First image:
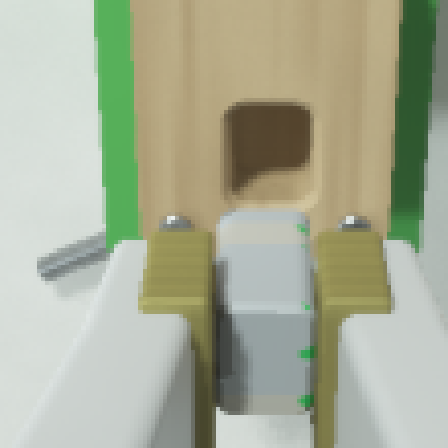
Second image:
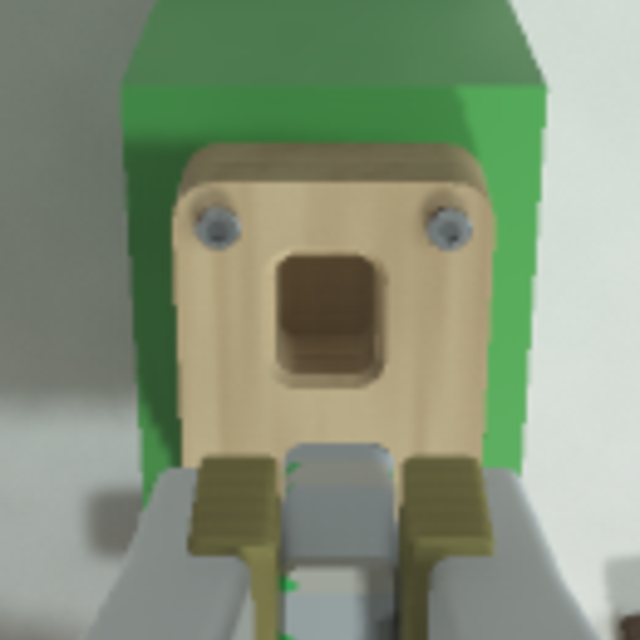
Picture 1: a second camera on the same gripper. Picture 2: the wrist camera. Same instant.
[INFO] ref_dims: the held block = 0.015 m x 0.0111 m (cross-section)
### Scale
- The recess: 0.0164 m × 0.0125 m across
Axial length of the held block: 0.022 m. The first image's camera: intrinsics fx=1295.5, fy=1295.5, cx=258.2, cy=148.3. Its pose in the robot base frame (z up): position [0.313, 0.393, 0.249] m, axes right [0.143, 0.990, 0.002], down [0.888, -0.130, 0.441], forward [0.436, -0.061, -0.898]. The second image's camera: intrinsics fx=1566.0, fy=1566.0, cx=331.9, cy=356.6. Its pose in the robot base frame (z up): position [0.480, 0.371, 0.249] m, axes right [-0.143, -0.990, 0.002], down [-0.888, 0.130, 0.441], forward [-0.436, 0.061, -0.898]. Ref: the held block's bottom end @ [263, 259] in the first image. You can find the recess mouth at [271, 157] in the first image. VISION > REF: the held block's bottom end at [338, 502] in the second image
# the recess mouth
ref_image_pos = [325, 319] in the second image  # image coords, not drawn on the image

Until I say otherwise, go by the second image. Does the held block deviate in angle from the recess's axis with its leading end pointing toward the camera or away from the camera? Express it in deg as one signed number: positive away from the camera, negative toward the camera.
0
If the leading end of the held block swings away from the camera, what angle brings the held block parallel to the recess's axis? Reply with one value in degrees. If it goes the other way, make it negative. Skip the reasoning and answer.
0
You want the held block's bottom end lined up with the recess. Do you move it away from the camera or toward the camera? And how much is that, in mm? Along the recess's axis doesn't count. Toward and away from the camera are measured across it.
4.0 mm toward
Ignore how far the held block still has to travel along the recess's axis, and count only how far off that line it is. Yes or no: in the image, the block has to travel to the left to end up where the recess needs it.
Yes
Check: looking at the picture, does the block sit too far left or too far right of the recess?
Too far right
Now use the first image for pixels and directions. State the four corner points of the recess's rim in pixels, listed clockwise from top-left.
[229, 108], [314, 108], [311, 205], [230, 205]
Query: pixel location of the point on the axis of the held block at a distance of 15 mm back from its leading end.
[264, 327]
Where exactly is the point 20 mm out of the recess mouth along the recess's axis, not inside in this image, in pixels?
[273, 223]
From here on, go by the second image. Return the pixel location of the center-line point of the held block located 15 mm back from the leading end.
[339, 585]
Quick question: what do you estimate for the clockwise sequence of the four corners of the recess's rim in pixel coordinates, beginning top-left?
[273, 258], [377, 258], [374, 379], [275, 379]
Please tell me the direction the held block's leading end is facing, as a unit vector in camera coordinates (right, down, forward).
[0.00, -0.44, 0.90]
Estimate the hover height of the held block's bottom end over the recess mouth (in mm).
36.2
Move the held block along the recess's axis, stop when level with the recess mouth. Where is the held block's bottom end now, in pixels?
[336, 349]
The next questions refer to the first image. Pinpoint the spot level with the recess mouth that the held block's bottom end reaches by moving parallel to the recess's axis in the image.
[262, 133]
